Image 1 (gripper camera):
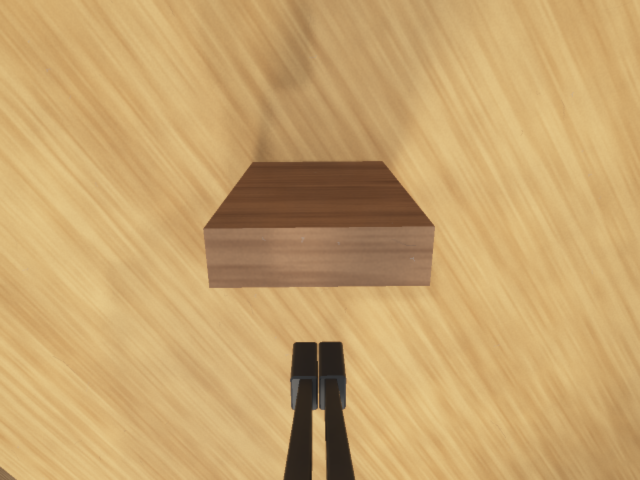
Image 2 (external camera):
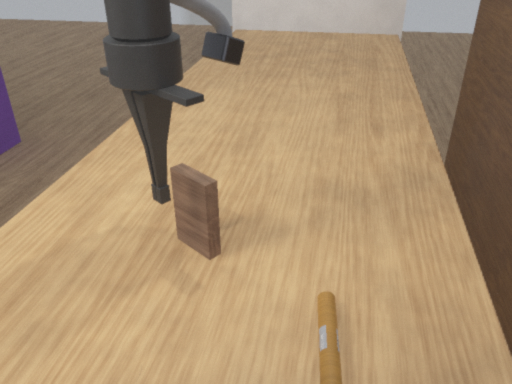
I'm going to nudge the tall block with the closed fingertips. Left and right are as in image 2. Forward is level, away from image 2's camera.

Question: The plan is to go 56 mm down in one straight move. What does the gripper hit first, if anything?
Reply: Nothing
